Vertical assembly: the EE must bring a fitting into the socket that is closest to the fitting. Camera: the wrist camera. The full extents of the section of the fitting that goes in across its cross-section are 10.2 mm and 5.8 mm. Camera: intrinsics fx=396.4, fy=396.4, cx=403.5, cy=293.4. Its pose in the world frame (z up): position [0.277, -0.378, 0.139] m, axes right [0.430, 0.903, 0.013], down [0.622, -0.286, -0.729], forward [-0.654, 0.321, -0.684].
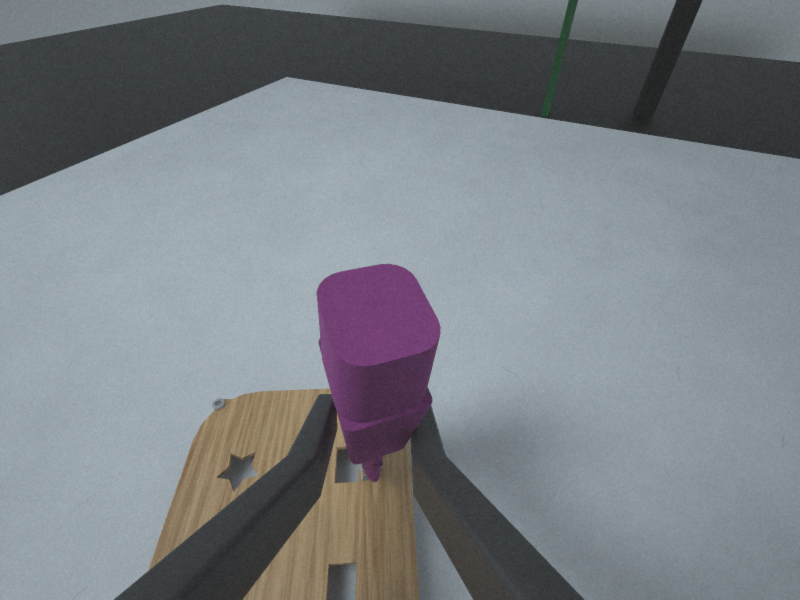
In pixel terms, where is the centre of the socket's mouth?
(347, 463)
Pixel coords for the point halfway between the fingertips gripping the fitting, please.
(373, 412)
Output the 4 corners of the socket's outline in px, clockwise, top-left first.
(337, 447), (358, 446), (357, 481), (334, 482)
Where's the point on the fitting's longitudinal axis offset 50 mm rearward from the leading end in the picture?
(372, 386)
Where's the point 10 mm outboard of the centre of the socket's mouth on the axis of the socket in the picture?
(344, 450)
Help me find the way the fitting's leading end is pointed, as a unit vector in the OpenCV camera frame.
[-0.09, 0.67, 0.73]
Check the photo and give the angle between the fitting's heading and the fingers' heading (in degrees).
58°
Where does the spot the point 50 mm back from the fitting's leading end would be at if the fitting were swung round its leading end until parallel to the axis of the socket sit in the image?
(356, 373)
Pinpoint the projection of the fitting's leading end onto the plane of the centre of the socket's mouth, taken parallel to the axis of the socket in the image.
(366, 464)
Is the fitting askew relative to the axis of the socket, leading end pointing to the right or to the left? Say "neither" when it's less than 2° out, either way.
Left
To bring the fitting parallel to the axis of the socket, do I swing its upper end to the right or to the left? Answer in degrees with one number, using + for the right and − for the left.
-4
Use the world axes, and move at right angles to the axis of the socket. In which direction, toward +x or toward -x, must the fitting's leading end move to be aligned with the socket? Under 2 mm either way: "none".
-x
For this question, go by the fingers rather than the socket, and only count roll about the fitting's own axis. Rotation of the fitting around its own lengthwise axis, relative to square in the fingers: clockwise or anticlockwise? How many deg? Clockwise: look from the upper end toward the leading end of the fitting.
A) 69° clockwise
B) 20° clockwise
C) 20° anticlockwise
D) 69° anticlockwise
C
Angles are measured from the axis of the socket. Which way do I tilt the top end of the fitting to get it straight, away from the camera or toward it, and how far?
Away from the camera, 5 degrees
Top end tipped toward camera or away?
toward
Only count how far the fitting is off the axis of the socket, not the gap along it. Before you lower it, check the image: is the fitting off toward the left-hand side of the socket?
No
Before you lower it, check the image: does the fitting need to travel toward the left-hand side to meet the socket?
Yes
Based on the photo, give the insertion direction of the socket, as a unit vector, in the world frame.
[0.00, 0.00, -1.00]
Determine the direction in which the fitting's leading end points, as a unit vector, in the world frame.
[-0.10, -0.04, -0.99]
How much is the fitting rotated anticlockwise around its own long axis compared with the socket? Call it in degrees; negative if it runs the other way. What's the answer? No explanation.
17
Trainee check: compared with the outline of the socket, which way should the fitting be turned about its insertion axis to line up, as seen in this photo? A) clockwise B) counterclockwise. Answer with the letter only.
A
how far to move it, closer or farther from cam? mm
farther, 1.6 mm
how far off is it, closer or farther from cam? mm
closer, 1.6 mm
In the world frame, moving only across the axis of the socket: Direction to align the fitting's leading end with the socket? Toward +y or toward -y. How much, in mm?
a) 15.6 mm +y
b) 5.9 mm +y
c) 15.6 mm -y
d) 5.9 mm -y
d
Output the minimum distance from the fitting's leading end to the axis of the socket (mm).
6.5 mm
